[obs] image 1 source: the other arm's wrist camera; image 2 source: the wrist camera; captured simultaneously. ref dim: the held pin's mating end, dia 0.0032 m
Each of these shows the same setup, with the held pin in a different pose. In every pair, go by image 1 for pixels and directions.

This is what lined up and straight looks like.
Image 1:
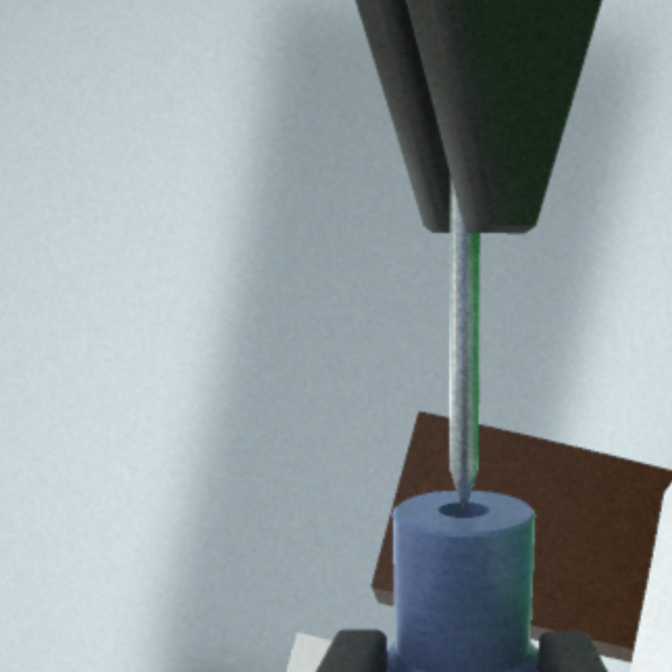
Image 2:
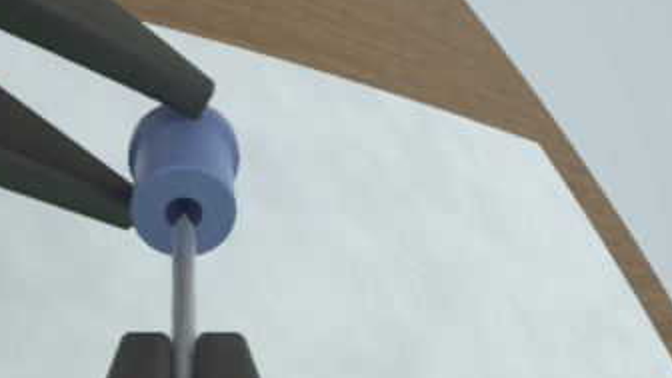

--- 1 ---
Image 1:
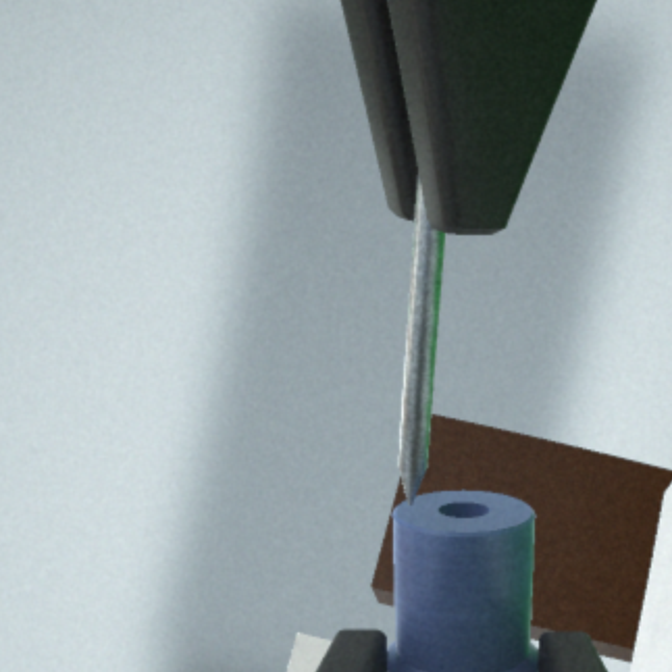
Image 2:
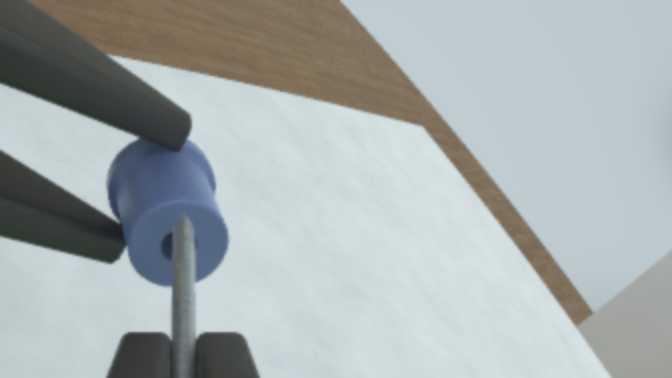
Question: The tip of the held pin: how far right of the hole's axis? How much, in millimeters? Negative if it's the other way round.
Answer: -6

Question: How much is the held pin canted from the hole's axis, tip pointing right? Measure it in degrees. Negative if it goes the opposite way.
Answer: -4
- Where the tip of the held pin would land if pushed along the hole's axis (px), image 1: (410, 516)

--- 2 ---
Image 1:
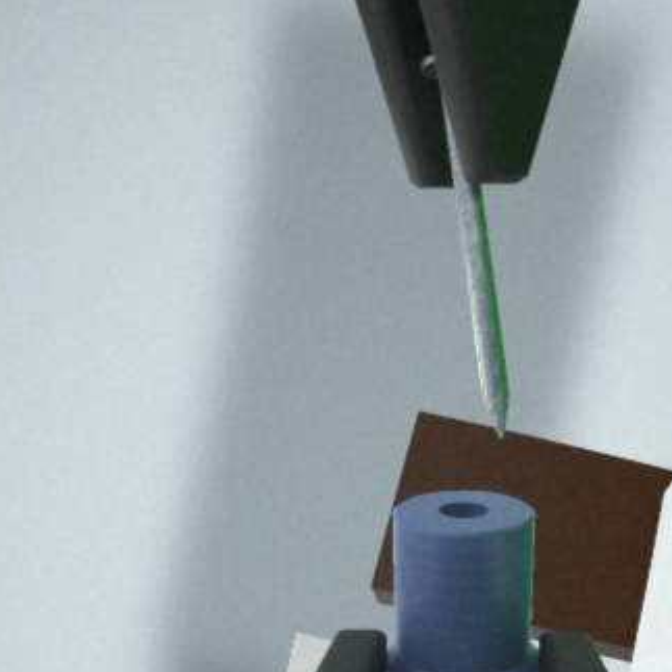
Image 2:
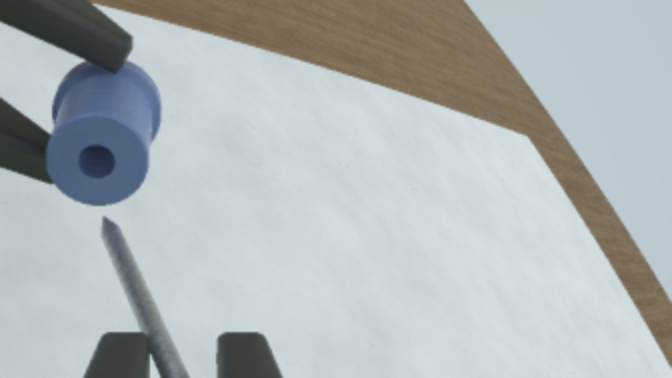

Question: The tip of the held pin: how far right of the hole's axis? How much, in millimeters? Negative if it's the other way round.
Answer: 4

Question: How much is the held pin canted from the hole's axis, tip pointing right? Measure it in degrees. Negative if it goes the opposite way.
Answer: 8
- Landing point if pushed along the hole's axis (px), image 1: (500, 499)

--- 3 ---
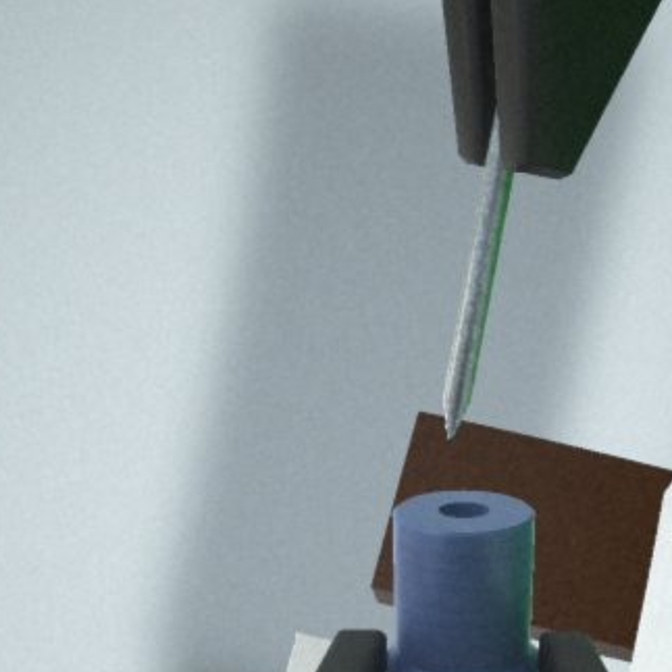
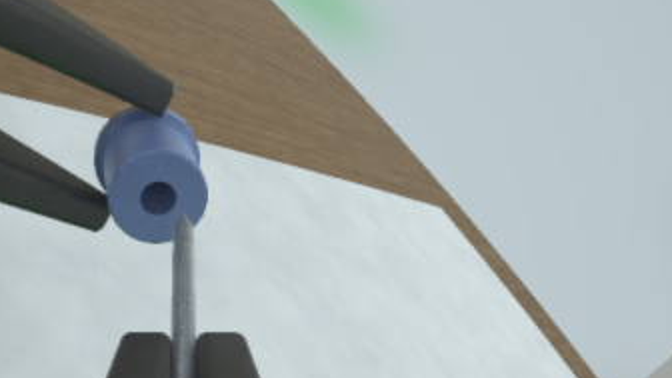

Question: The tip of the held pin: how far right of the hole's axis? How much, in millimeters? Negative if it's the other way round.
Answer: -2

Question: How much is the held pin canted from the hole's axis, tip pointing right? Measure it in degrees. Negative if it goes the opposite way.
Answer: -10
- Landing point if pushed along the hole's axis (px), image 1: (449, 503)

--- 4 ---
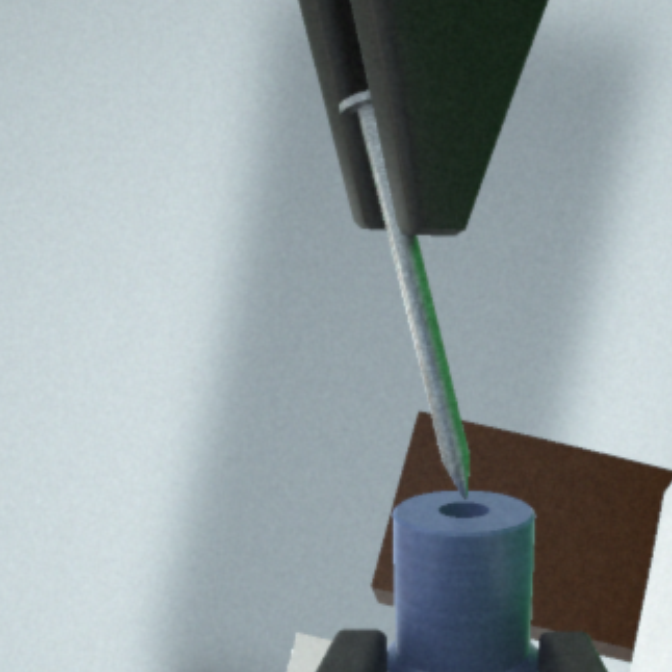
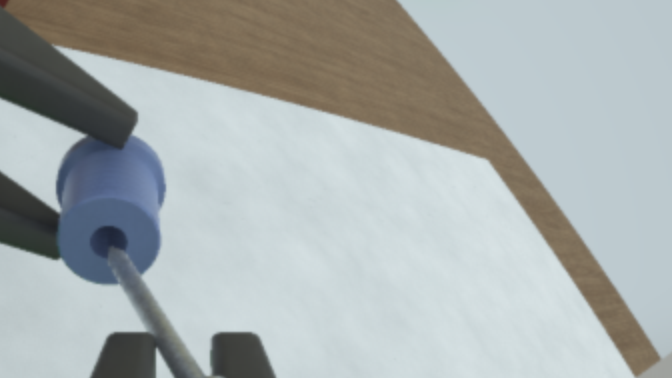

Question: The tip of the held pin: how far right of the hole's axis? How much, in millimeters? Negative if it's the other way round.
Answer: 0

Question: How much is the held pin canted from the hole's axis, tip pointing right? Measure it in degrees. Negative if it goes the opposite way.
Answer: 13
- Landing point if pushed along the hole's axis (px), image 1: (465, 508)
